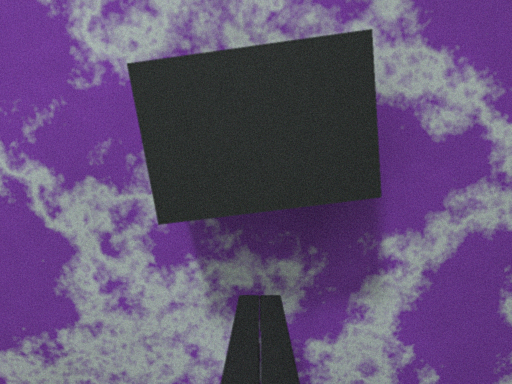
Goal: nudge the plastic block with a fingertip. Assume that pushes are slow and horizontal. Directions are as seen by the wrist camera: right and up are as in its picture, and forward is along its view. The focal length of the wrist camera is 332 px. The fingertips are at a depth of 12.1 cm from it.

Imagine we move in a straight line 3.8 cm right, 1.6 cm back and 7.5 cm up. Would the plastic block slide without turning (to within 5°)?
No.
